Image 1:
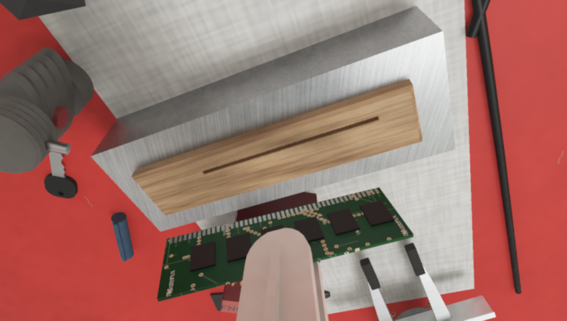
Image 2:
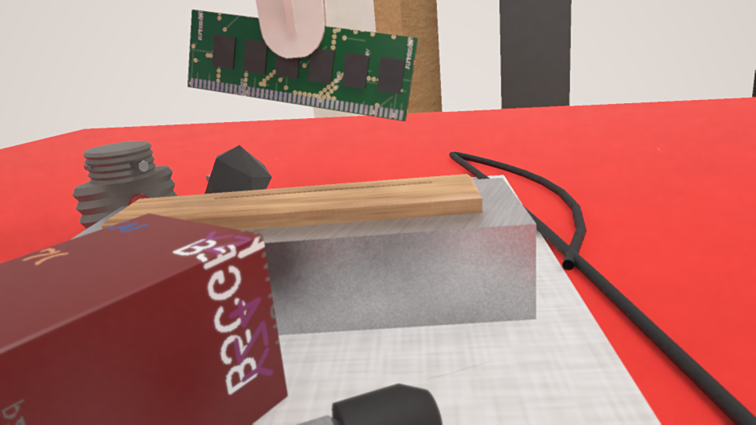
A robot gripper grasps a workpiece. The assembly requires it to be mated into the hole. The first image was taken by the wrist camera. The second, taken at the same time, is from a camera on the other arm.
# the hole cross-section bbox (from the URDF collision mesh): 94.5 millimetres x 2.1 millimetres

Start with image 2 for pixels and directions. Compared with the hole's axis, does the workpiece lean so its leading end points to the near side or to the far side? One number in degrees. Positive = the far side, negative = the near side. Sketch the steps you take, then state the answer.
If it were straight, the workpiece would be seen about 84° from end-on
It's seen about 86° from end-on
Its rear end leans 86 - 84 = 2° to the far side, so its leading end points to the near side
Final answer: -2
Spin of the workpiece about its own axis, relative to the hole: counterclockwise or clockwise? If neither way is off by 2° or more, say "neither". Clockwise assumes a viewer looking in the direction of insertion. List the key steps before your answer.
Across its leading end, its midline runs from [193, 87] to [399, 120]
Matched to the hole, that would run from [182, 87] to [402, 119]
So it's rolled about 13° clockwise
Final answer: Clockwise
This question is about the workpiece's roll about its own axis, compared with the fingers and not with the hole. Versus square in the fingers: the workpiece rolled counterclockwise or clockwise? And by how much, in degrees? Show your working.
Across its leading end, its midline runs from [193, 87] to [399, 120]
Square in the fingers, that would run from [181, 88] to [402, 119]
So it's rolled about 13° clockwise
Final answer: 13° clockwise
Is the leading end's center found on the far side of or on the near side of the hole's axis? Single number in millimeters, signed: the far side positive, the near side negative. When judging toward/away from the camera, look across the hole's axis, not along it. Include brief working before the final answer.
Image 2: leading end at [292, 103], hole at [321, 190]
Image 1: leading end at [275, 213], hole at [285, 147]
Let g be the gap along the axis, d the offset away from image 2's camera, and s the offset to the right in image 2
s ≈ -7.5 mm
In image 2 it looks 35.9 mm out along the axis: 0.97 g + 0.26 d = 35.9
In image 1 it looks 28.5 mm out along the axis: 0.59 g - 0.69 d - 0.41 s = 28.5
Solving: g = 38.1 mm, d = -4.2 mm
Final answer: -4.2
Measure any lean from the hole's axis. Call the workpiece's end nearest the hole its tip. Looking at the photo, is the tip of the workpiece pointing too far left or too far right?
It's pointing too far left.
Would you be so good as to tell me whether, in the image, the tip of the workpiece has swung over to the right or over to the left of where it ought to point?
It has swung 13° over to the left.
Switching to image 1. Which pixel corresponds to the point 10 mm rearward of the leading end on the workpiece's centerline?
[279, 228]
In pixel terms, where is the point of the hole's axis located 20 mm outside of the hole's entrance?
[285, 173]
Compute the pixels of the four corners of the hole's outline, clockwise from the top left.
[205, 170], [373, 117], [374, 121], [207, 173]
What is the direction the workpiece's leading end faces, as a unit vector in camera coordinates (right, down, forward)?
[-0.17, -0.49, 0.85]
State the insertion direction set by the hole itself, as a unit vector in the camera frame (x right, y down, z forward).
[0.00, -0.62, 0.78]
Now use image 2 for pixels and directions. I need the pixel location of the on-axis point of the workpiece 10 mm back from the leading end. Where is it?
[294, 78]
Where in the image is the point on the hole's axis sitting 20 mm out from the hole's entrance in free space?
[315, 144]
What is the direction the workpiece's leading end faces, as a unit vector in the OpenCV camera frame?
[-0.14, 0.96, 0.23]
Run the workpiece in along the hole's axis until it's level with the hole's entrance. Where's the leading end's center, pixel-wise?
[304, 194]
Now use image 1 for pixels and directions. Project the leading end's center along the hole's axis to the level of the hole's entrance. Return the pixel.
[276, 158]
